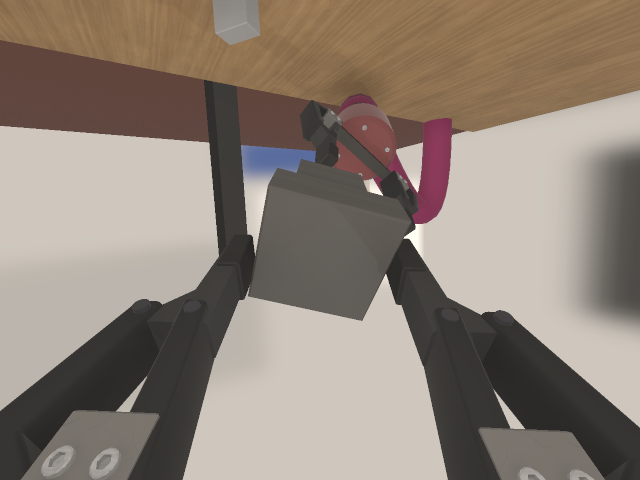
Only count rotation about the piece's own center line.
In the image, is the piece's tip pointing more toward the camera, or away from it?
away

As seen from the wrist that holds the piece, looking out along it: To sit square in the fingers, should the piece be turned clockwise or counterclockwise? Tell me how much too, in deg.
14° counterclockwise

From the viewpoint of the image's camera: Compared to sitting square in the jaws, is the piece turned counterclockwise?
no
